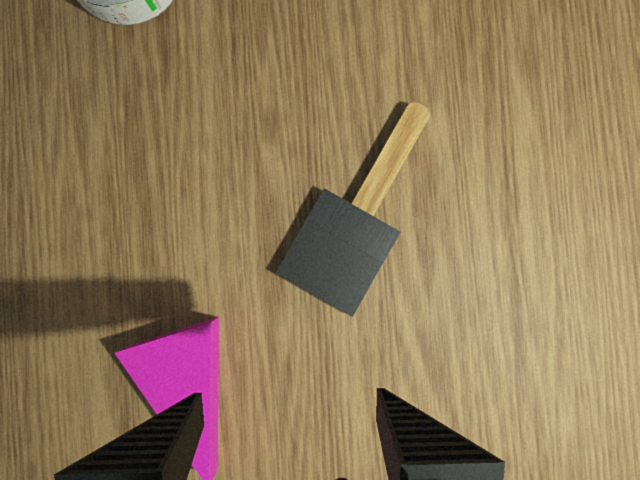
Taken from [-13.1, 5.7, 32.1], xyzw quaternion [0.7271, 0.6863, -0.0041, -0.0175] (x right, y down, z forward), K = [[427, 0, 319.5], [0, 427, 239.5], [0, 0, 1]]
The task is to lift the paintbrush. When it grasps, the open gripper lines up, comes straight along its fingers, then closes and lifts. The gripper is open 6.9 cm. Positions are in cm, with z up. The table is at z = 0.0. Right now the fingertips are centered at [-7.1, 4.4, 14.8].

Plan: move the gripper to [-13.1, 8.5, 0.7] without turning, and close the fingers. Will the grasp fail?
Yes
